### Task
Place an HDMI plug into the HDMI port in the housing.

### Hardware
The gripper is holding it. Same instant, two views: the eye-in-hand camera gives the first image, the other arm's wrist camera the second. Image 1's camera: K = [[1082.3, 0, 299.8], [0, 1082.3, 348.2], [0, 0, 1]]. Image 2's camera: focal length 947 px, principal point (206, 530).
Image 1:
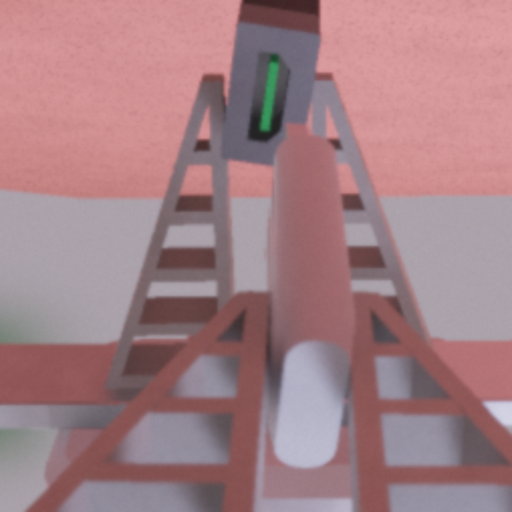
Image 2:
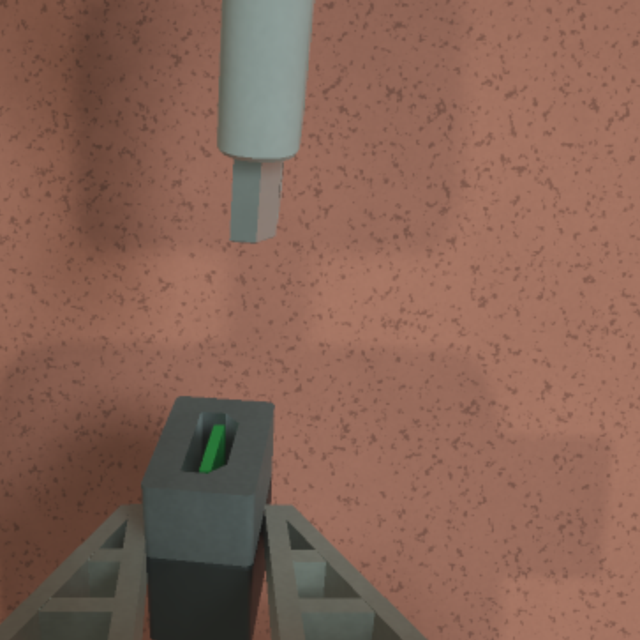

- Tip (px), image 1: (297, 170)
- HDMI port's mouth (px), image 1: (269, 99)
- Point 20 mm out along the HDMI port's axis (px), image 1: (264, 149)
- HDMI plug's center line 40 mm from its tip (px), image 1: (308, 349)
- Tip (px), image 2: (256, 217)
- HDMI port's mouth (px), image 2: (212, 441)
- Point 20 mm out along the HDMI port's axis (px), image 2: (211, 284)
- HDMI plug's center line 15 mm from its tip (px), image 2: (266, 64)
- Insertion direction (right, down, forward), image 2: [0.01, 0.82, 0.58]
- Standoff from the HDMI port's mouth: 27.2 mm
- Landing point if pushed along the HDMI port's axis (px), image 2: (251, 441)
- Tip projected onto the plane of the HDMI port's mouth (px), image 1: (300, 99)
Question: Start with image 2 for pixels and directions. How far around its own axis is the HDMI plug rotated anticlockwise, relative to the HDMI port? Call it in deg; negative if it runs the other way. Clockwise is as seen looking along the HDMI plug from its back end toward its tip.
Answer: 3
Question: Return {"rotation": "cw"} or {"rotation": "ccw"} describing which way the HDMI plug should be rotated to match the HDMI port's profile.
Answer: {"rotation": "cw"}
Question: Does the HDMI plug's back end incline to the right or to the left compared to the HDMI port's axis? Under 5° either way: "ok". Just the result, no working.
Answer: ok
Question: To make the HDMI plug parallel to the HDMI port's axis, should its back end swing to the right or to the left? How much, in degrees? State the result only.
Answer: Left, 2°
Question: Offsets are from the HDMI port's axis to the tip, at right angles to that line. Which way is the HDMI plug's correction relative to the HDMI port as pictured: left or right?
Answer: Left
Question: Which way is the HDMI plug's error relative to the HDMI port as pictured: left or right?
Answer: Right
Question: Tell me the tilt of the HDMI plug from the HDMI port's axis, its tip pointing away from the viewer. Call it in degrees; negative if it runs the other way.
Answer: 4
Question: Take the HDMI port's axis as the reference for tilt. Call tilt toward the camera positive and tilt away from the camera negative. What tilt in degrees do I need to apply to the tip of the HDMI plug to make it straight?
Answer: +4°
